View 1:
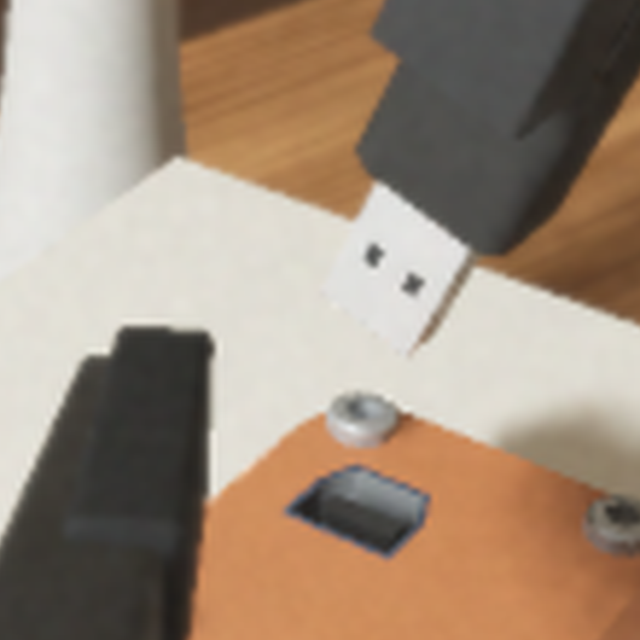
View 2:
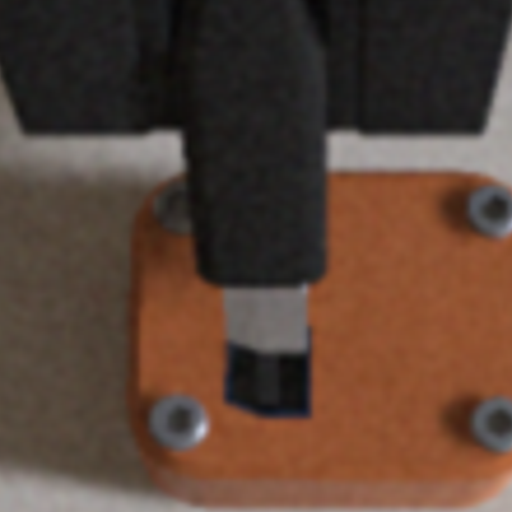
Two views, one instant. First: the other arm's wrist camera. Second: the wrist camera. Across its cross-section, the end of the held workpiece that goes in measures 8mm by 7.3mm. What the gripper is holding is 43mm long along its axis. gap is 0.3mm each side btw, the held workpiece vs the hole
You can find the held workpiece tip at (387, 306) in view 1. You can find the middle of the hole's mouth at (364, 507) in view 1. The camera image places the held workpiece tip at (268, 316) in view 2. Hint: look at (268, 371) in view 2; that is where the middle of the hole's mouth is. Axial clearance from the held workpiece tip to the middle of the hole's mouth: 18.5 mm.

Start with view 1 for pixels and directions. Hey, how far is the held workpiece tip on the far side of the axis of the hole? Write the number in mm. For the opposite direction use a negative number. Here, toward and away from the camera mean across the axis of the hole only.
+0.1

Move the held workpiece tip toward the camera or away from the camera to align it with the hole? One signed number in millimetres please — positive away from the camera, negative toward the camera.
-0.1

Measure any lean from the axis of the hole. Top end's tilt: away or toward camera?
toward

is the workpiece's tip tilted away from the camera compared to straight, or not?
yes

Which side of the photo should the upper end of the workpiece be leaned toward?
The left.

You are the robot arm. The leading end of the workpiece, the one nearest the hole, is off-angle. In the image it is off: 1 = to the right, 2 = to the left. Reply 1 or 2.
2
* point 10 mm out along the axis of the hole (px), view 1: (376, 402)
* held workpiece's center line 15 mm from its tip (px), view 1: (472, 152)
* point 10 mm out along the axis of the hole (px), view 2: (268, 343)
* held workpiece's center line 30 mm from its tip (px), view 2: (254, 76)
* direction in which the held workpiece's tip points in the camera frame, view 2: [0.00, 0.52, 0.86]
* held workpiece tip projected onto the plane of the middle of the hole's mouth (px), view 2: (268, 372)
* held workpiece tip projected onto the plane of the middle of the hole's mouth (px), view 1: (364, 507)

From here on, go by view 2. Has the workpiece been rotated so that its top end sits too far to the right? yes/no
no

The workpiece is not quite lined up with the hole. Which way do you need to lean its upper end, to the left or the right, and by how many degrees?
To the right, 1.9°

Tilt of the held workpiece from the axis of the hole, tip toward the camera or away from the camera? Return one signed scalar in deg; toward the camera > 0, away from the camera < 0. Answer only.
+18.9

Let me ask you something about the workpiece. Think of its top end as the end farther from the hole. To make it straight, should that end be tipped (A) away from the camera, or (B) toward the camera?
B
